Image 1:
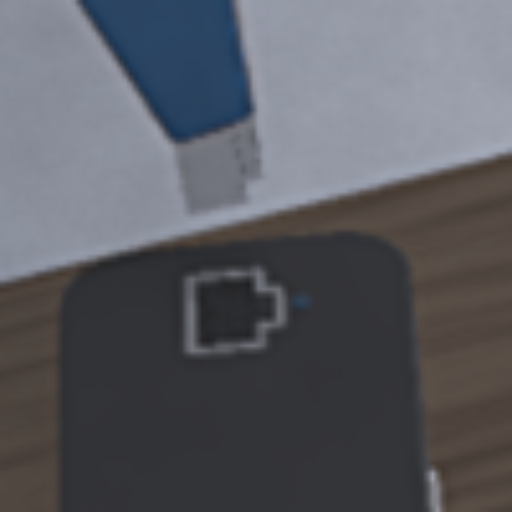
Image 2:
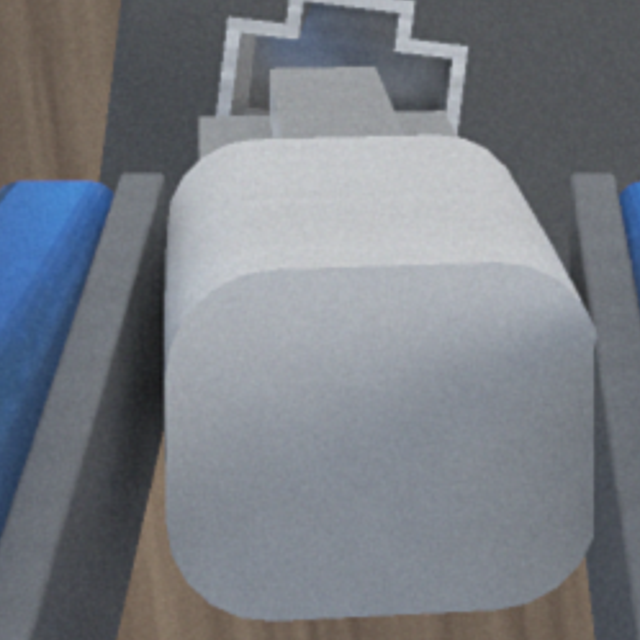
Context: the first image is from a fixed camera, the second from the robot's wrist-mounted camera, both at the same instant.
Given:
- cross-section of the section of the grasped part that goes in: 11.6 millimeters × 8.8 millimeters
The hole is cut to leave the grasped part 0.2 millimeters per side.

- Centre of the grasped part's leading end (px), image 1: [210, 174]
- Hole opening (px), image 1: [225, 311]
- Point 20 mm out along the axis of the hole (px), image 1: [209, 172]
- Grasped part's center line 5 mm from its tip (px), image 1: [205, 142]
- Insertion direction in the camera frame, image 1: [0.01, 0.84, 0.54]
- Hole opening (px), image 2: [338, 107]
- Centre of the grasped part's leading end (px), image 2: [322, 181]
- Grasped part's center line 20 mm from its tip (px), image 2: [354, 315]
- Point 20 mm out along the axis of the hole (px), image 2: [321, 185]
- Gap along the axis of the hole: 20 mm
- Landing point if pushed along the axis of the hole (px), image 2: [339, 105]
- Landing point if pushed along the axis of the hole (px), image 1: [226, 311]

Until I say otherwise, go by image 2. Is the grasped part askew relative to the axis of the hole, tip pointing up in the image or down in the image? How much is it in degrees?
2° up

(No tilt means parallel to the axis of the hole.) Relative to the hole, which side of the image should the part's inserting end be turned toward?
Right

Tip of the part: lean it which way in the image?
Right

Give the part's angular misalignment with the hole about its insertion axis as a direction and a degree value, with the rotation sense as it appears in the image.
anticlockwise 7 deg

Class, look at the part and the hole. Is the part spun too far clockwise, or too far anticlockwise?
anticlockwise

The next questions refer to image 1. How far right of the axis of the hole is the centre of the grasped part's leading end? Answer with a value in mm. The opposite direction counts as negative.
0

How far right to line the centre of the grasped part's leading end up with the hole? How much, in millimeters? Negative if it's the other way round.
0
